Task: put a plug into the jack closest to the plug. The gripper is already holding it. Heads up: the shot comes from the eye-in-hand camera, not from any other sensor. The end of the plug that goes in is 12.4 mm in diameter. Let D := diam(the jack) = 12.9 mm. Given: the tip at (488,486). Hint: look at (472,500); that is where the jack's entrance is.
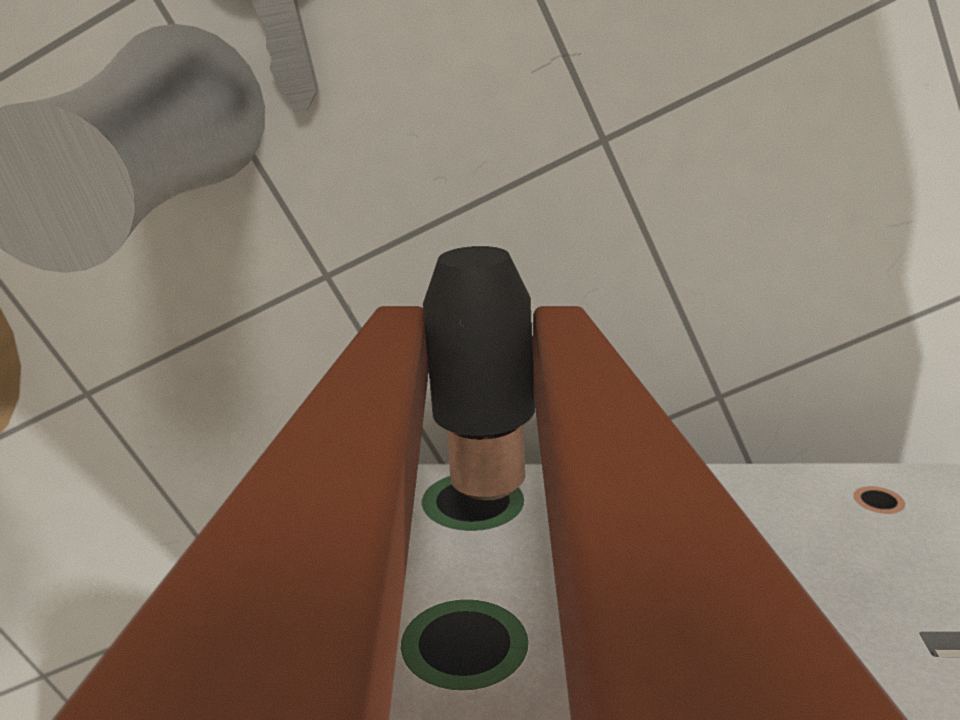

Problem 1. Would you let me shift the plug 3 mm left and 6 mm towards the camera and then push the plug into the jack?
Not yet. That move goes the wrong way. Tilt the plug's rear end 2° right, pivoting on its tip. Move the plug 3 mm left and 6 mm away from the camera. Then push it straight in.
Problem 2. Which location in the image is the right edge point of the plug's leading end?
(514,484)
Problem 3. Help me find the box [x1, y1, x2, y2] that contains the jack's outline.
[436, 480, 509, 521]
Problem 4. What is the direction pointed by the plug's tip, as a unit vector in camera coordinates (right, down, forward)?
[0.06, 0.91, 0.40]
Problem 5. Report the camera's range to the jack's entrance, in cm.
16.3 cm
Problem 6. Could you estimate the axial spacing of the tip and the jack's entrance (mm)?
7
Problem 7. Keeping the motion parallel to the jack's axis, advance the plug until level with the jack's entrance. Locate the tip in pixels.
(489,519)
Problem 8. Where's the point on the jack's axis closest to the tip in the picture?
(472,467)
